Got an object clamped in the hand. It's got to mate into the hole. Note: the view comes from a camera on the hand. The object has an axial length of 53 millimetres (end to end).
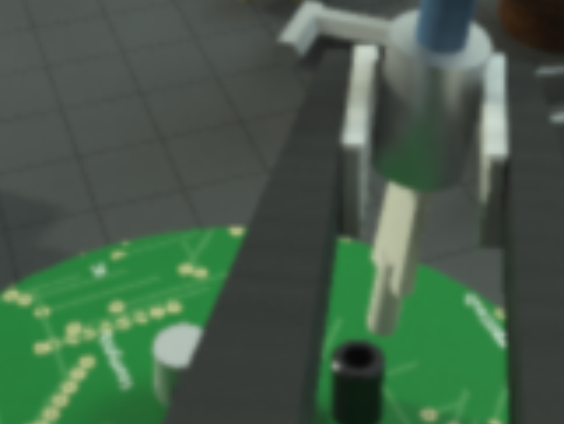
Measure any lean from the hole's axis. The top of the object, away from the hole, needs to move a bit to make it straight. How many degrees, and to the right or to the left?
7.3° to the left
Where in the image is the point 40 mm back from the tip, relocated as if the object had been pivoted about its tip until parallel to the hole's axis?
[391, 41]
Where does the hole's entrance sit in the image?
[358, 356]
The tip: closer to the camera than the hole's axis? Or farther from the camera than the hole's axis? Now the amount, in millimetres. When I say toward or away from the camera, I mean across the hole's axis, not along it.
closer, 0.6 mm
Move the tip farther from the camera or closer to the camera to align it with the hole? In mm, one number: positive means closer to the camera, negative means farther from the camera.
-0.6
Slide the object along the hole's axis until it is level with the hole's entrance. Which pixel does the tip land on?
[380, 362]
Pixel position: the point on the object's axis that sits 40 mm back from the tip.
[438, 48]
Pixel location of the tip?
[381, 325]
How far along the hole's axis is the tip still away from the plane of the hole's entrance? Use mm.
5.7 mm
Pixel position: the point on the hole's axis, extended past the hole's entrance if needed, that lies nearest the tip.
[359, 320]
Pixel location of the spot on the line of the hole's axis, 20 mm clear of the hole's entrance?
[361, 225]
